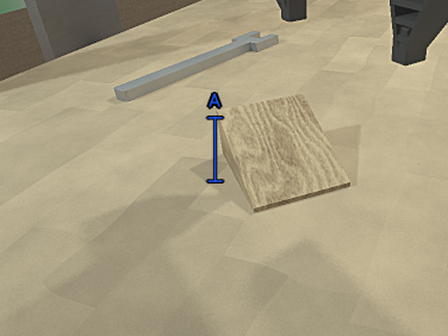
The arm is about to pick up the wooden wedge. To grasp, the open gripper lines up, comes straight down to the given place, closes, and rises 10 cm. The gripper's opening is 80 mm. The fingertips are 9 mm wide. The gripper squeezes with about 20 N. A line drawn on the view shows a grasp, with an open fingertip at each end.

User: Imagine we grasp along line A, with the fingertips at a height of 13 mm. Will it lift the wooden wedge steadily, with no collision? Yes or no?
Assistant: No
